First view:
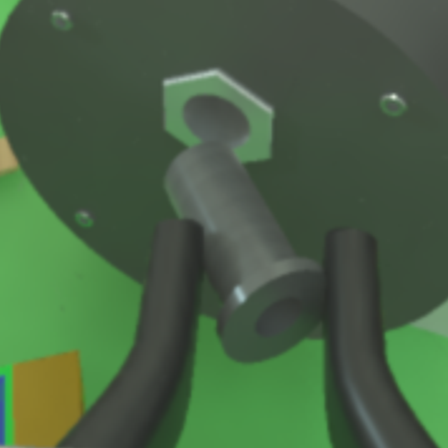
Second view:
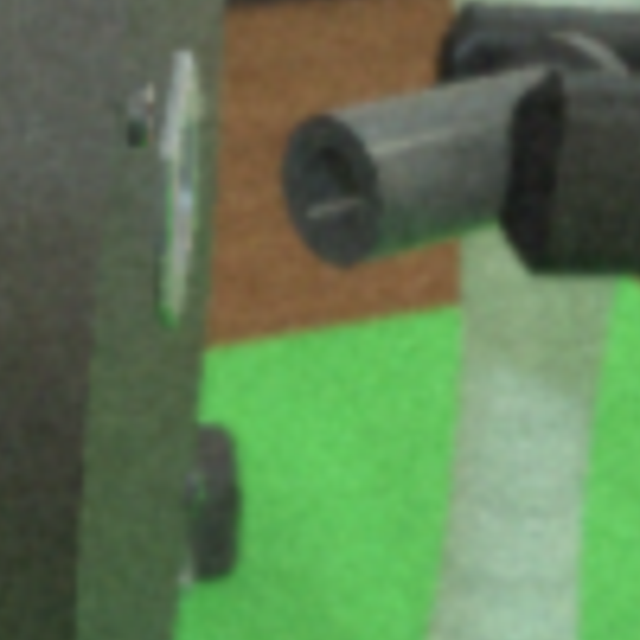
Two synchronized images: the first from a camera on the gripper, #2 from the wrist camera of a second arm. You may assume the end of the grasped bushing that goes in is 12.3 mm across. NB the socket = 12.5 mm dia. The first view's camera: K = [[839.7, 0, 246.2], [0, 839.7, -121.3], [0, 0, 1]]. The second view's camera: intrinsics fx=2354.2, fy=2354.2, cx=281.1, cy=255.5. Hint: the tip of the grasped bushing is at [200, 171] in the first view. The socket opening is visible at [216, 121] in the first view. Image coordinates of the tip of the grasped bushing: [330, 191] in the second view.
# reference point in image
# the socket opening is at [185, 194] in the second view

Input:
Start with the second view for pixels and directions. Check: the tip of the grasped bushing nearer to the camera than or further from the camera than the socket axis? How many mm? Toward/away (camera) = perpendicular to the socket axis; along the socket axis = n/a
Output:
1.4 mm further

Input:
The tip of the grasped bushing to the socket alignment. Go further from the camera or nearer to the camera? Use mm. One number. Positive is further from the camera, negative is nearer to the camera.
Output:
-1.4

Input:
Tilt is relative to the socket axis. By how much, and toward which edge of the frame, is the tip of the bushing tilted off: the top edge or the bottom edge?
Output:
14° toward the bottom edge

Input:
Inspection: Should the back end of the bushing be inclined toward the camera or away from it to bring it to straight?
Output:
The back end should be inclined 42° toward the camera.

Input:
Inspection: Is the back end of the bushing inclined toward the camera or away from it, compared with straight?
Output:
The back end is inclined 42° away from the camera.

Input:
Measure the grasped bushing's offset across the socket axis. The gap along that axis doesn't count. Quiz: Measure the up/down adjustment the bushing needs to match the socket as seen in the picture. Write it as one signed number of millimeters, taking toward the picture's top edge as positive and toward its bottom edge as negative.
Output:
-1.1 mm
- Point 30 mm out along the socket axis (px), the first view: [142, 270]
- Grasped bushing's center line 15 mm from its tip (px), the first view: [239, 243]
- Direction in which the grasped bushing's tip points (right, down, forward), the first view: [-0.42, -0.42, 0.80]
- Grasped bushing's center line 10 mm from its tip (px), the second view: [424, 168]
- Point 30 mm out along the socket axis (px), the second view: [569, 224]
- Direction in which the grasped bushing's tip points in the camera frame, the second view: [-0.77, 0.20, -0.60]
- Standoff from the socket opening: 11.3 mm
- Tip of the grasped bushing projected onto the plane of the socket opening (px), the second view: [187, 180]
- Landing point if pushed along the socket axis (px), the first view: [224, 121]
